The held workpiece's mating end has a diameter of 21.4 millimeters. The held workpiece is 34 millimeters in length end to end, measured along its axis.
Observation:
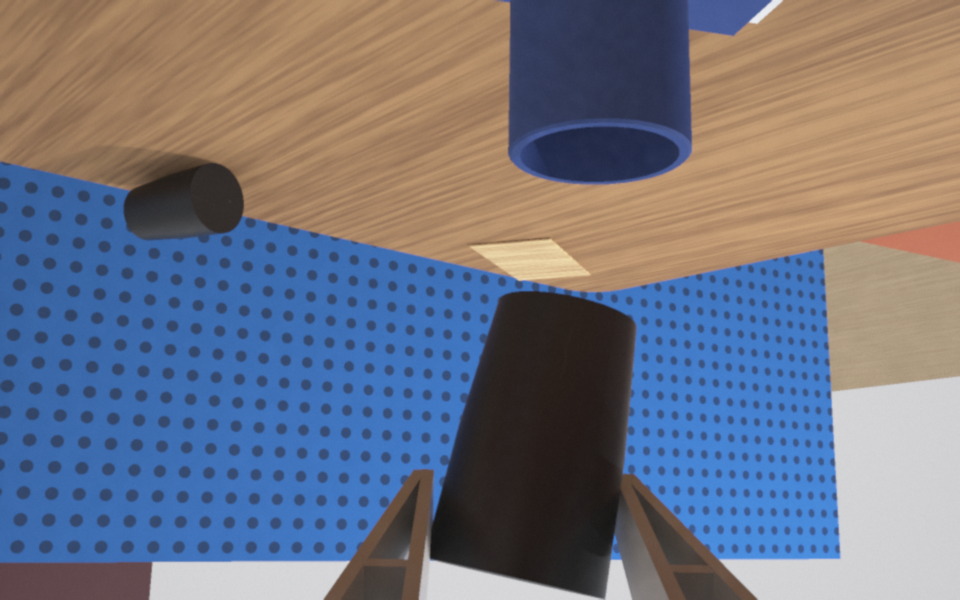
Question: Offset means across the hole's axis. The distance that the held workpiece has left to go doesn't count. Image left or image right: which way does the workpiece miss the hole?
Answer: Image left

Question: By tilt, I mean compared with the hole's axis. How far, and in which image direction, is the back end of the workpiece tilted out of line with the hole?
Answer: 11° to the left

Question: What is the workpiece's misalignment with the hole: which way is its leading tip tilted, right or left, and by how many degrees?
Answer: Right, 11 degrees

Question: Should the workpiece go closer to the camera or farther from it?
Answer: Farther

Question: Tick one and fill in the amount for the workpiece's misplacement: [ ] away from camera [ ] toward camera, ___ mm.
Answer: Toward camera, 3.3 mm

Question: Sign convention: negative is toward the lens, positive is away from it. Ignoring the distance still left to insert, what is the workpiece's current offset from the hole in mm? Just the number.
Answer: -3.3

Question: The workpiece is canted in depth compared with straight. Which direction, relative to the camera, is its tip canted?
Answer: Away from the camera

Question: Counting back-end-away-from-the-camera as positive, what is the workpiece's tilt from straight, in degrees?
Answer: -5 degrees
